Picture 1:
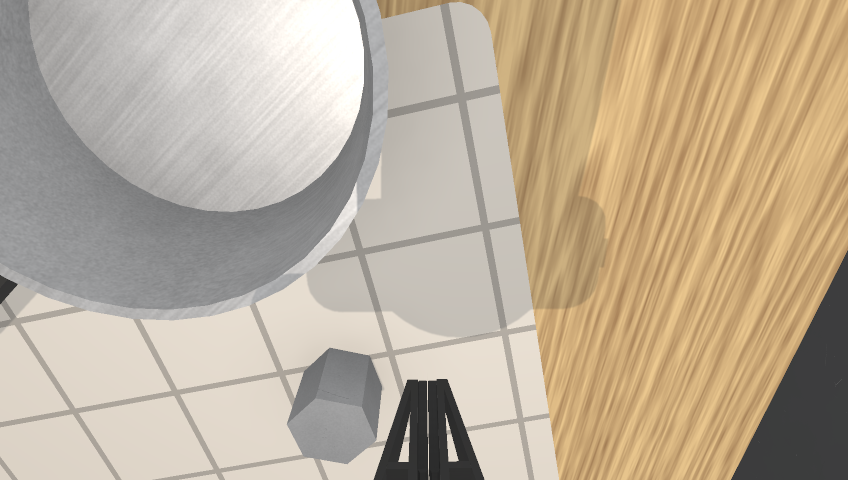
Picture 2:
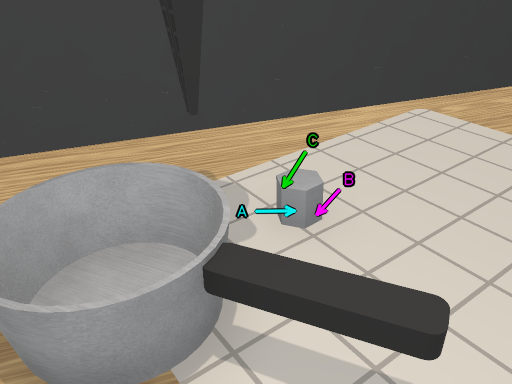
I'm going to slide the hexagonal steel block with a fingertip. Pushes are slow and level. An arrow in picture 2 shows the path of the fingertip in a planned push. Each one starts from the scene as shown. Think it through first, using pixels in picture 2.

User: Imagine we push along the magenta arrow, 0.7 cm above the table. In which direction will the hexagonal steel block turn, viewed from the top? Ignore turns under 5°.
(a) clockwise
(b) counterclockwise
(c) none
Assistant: Center of mass: (299, 197)
Path: (338, 190) to (317, 214)
Looking along the push, its line passes 1.6 cm left of the center of mass.
Pushing on the left turns it clockwise.
Answer: a

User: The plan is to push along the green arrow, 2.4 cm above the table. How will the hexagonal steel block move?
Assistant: Center of mass: (299, 197)
Path: (305, 152) to (283, 186)
Looking along the push, its line passes 1.1 cm right of the center of mass.
Pushing on the right turns it counterclockwise.
Answer: It slides, and turns counterclockwise by about 40° (seen from above).
